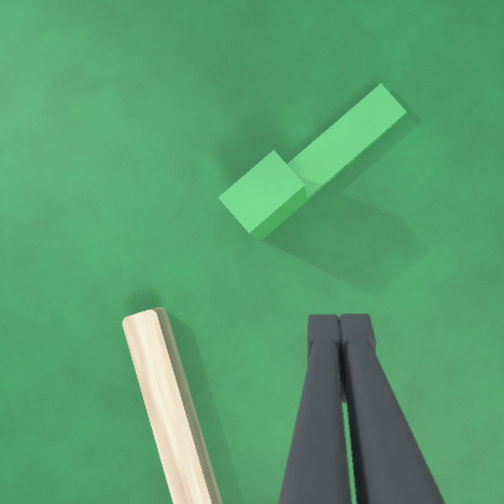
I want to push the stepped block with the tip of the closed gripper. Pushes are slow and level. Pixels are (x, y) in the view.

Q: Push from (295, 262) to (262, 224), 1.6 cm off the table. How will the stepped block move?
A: It slides, and turns clockwise by about 15° (seen from above).
